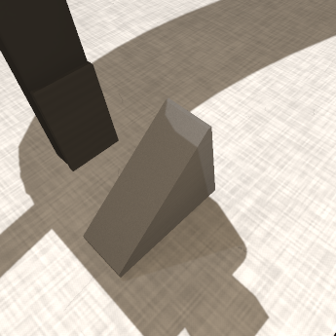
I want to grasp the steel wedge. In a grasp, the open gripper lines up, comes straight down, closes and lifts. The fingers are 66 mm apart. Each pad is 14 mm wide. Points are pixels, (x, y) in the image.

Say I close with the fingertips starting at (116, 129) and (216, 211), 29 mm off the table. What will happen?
It's held firmly, and lifts cleanly.
